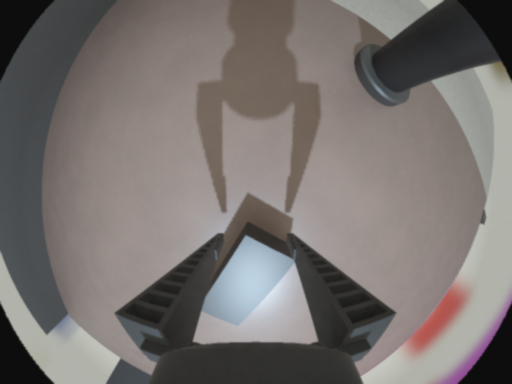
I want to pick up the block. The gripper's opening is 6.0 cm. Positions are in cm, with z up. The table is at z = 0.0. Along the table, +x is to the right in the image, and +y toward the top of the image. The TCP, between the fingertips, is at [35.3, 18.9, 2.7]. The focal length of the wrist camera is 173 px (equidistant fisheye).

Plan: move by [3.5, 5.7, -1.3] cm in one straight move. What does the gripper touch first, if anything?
Nothing

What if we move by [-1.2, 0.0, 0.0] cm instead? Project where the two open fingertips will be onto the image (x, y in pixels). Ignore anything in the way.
[211, 237] and [274, 238]
